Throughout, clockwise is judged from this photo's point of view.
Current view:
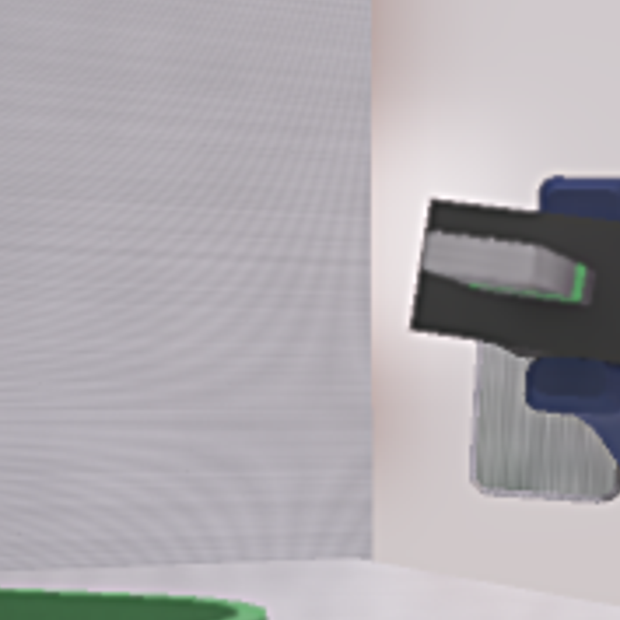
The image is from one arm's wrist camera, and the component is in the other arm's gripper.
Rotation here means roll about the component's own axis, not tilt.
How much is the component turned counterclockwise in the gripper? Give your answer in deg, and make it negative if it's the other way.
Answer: -6

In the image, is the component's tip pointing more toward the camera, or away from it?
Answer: Toward
